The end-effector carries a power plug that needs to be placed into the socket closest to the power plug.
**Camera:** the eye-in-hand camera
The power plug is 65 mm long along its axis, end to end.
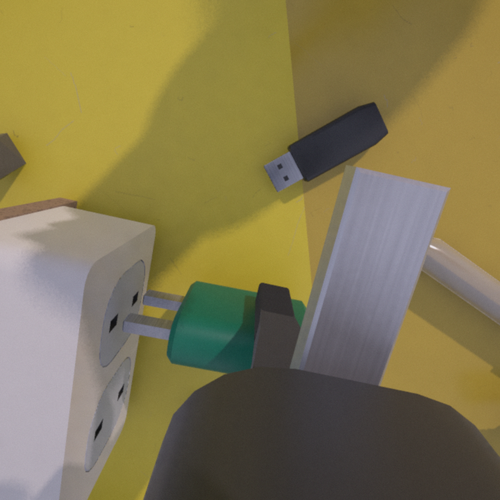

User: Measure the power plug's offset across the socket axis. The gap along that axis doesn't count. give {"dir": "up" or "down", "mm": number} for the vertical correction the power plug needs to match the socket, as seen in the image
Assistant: {"dir": "down", "mm": 1}

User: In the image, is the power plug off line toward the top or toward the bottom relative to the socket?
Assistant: Toward the top

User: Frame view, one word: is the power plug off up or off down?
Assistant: up

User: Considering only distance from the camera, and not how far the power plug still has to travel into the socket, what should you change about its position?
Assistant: Move it closer to the camera

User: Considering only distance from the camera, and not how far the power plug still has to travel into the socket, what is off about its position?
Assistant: It is too far from the camera
